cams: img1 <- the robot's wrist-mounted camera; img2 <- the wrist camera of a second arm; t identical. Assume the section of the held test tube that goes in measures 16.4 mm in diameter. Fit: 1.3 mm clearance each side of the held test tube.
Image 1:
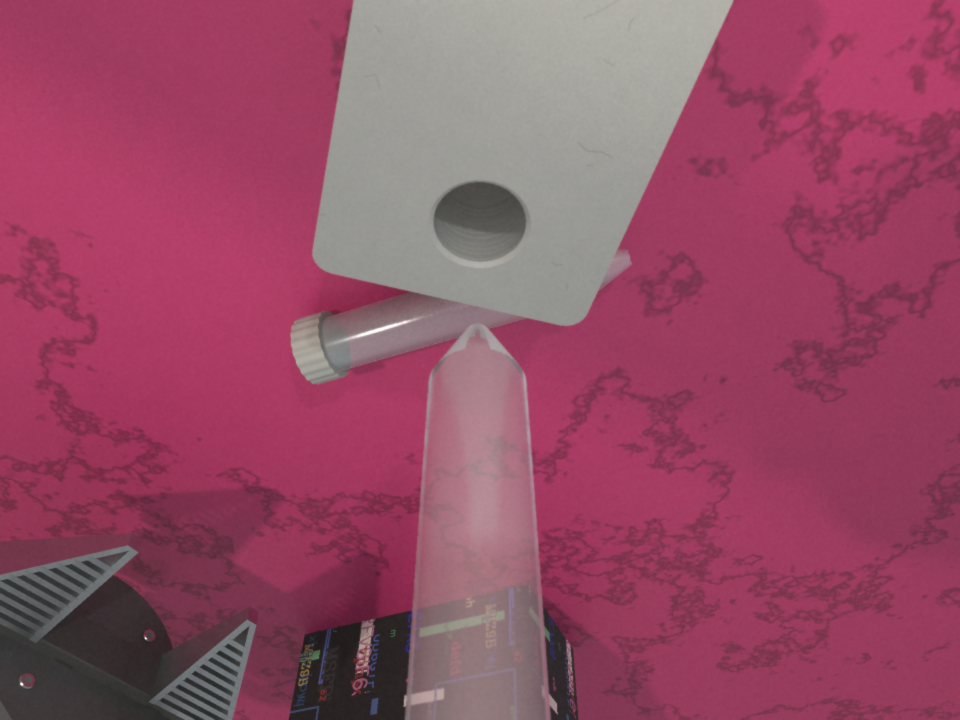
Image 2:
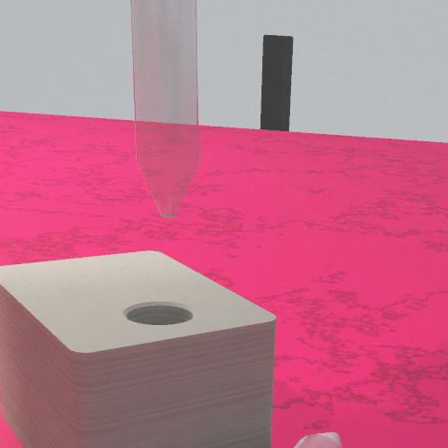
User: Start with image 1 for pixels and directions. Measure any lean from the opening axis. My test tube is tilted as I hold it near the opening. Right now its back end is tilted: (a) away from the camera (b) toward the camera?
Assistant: b

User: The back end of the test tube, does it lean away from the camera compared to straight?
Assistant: No

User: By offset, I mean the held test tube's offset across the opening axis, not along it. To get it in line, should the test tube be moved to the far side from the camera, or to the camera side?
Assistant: To the camera side, 4.2 mm.

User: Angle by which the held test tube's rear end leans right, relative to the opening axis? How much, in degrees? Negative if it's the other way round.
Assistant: 1

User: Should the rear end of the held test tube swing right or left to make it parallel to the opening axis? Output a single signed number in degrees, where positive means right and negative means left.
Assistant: -1
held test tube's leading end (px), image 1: [477, 332]
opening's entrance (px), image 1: [479, 225]
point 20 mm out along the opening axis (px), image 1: [478, 284]
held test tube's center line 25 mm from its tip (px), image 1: [477, 428]
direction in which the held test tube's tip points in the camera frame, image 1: [0.00, -0.64, 0.77]
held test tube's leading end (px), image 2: [169, 216]
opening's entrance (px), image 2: [160, 312]
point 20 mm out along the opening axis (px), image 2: [159, 244]
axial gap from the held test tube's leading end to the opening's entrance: 28.8 mm
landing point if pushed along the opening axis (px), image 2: [169, 316]
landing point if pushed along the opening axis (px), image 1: [479, 243]

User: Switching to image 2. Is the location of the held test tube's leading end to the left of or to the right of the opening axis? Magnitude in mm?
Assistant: 2.8 mm right

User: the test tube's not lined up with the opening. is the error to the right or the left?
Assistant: to the right

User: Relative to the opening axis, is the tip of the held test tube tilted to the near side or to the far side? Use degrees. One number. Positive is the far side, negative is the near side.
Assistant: -3

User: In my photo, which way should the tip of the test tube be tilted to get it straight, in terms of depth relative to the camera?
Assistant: Away from the camera
